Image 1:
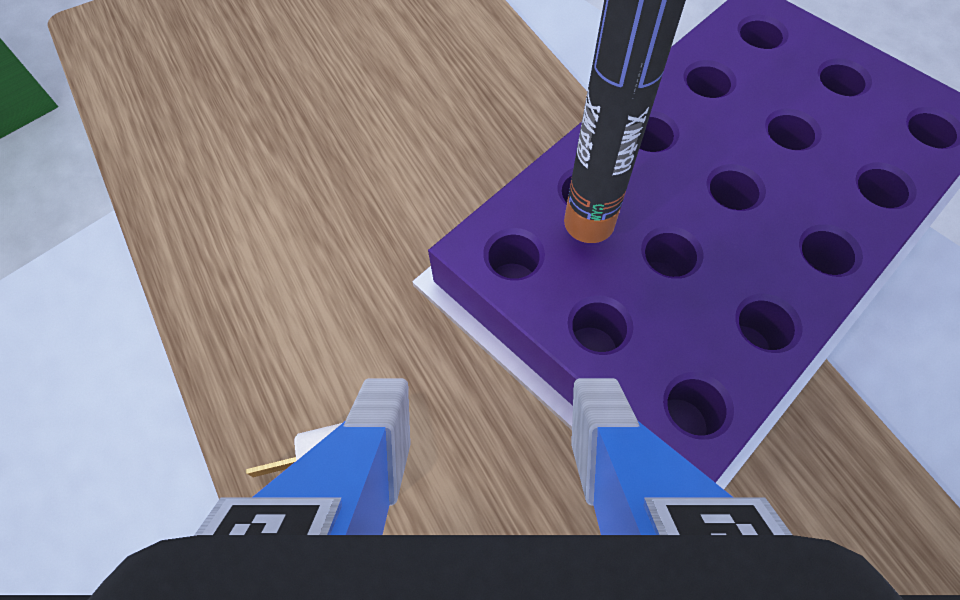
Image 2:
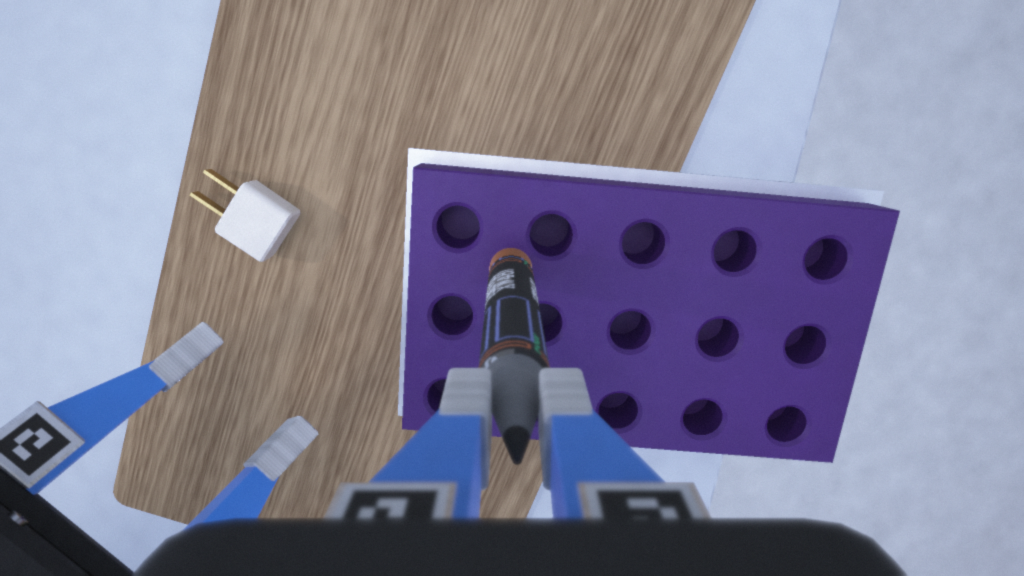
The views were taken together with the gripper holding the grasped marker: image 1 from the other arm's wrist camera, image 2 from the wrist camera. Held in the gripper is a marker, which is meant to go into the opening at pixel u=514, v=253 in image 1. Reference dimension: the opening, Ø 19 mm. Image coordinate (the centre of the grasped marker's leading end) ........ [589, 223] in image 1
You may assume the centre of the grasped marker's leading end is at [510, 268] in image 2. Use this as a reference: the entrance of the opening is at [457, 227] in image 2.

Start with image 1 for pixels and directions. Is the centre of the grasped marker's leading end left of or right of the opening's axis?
right
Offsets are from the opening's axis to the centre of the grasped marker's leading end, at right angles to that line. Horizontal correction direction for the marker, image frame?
left
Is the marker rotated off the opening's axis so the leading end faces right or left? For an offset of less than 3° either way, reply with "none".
none
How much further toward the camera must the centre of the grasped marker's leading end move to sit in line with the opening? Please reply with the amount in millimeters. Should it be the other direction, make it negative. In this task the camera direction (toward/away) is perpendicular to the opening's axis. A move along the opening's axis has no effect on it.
12.2
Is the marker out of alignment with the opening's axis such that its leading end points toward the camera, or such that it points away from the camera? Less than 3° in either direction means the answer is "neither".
neither
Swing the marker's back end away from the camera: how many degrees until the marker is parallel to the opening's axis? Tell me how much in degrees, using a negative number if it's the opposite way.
0
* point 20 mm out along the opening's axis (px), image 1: [515, 222]
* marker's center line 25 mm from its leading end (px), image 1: [599, 179]
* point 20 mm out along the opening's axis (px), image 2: [453, 236]
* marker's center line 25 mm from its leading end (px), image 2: [511, 283]
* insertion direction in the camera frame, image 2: [0.00, -0.27, 0.96]
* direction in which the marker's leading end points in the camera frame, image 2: [-0.01, -0.27, 0.96]
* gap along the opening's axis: 8.2 mm
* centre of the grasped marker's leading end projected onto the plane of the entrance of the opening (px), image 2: [510, 263]
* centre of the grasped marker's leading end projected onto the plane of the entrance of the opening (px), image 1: [586, 235]
